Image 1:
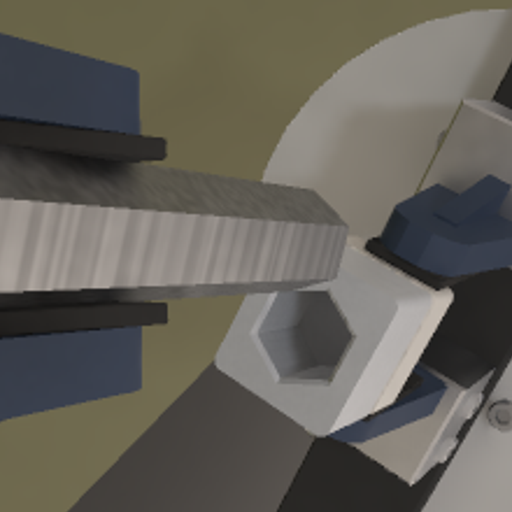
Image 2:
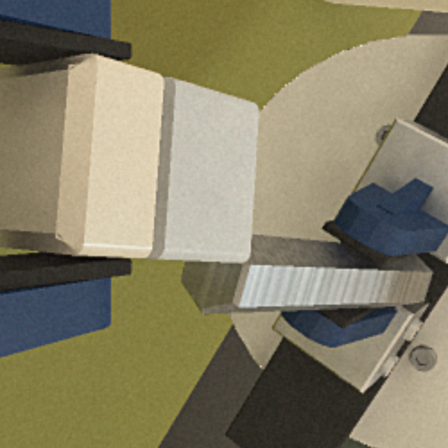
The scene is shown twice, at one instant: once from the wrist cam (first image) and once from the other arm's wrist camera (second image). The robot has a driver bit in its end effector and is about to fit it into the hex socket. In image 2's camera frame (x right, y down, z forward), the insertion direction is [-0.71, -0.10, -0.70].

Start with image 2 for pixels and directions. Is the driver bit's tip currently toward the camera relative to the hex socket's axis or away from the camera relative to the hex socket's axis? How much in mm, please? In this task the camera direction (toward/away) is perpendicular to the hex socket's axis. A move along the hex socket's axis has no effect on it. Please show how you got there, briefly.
Image 2: tip at (211, 273), hex socket at (196, 181)
Image 1: tip at (304, 241), hex socket at (301, 335)
Let g be the gap along the axis, d the offset away from image 2's camera, and s the offset downward in image 2
s ≈ 9.8 mm
In image 2 it looks 3.3 mm out along the axis: 0.63 g - 0.77 d + 0.07 s = 3.3
In image 1 it looks -2.3 mm out along the axis: 0.38 g + 0.69 d - 0.61 s = -2.3
Solving: g = 6.4 mm, d = 1.8 mm
Answer: away, 1.8 mm
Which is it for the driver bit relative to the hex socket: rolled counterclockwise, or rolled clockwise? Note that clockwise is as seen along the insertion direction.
counterclockwise
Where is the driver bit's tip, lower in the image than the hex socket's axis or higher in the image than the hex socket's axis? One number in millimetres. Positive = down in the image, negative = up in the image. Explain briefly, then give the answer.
Tip at (211, 273), hex socket at (196, 181)
Gap along the axis ≈ 6.4 mm
Pushed straight in, it lands at (174, 272)
Its miss has a component of 91.9 px down in the image
Scale that way ≈ 9.39 px/mm
Offset = 91.9 / 9.39 = 9.8 mm
Answer: 9.8
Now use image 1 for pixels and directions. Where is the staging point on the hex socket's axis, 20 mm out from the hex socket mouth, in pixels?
(213, 355)
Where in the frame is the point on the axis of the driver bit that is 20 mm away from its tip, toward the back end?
(199, 236)
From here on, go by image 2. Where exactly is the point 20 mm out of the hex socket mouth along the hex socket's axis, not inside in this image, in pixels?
(297, 198)
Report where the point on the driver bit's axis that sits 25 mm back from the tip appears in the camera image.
(317, 275)
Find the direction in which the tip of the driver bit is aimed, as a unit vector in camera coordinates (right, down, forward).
[-0.68, -0.10, -0.72]
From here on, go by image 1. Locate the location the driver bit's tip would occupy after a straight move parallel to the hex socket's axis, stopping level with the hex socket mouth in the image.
(327, 241)
